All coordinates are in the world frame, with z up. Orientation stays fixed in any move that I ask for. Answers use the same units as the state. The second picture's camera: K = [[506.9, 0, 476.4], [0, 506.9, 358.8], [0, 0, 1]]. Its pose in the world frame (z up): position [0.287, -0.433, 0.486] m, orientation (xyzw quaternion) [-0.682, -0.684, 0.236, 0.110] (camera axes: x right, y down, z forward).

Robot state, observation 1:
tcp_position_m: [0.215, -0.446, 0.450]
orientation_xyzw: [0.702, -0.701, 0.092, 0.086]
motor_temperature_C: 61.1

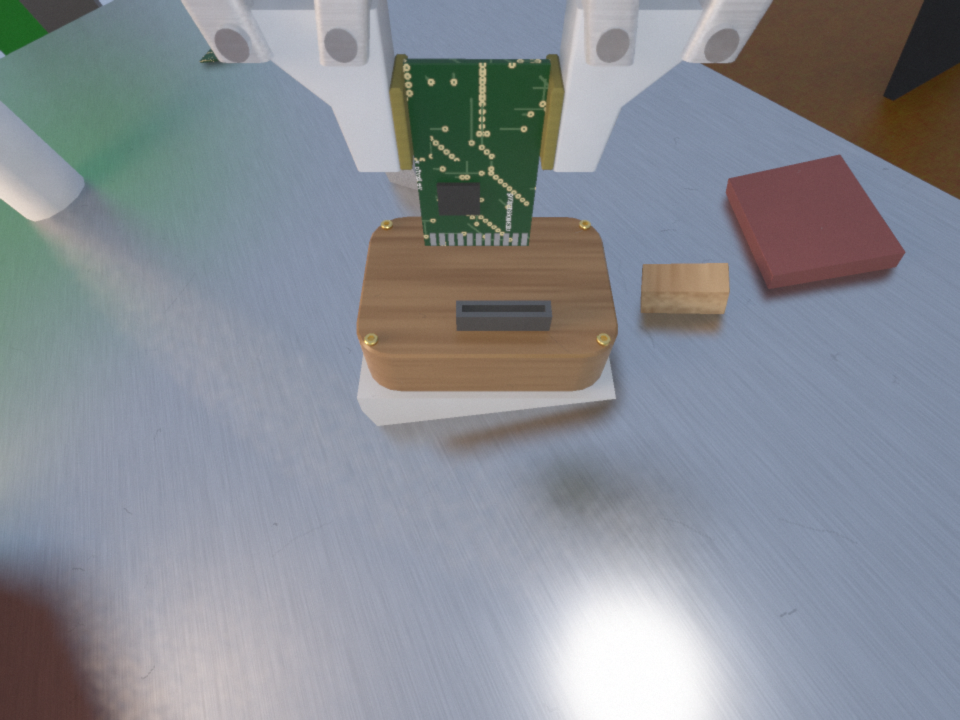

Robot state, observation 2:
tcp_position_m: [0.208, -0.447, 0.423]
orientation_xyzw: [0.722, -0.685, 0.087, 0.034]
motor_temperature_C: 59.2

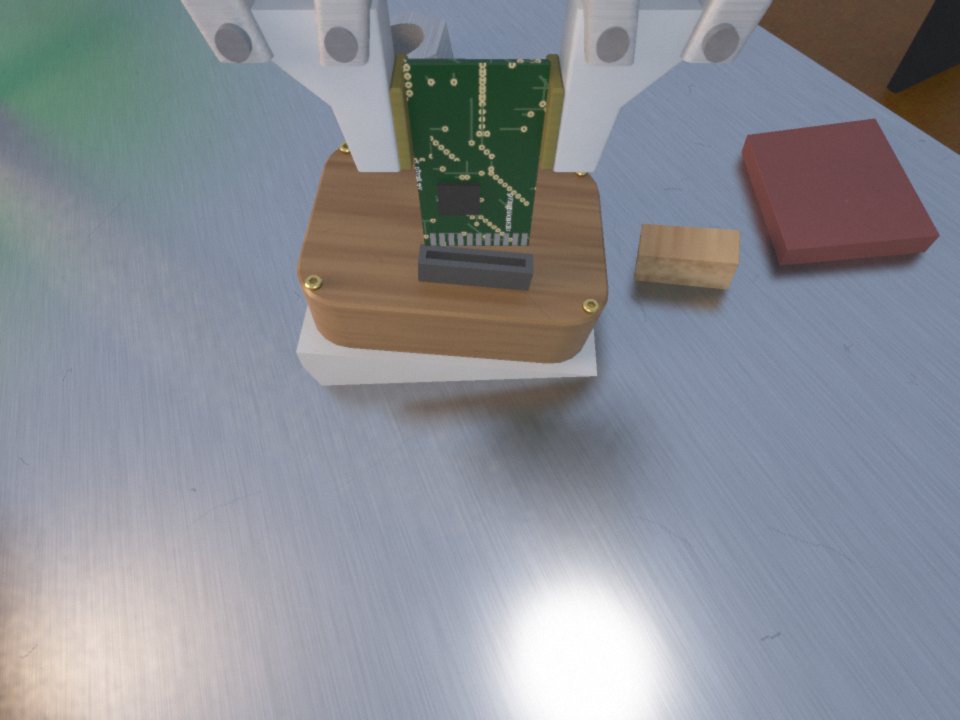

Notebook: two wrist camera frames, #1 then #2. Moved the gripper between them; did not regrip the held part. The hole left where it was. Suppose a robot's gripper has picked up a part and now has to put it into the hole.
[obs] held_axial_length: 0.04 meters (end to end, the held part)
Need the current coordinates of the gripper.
[0.208, -0.447, 0.423]
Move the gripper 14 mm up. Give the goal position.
[0.208, -0.447, 0.437]
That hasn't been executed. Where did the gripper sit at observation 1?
[0.215, -0.446, 0.450]
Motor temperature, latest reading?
59.2 C
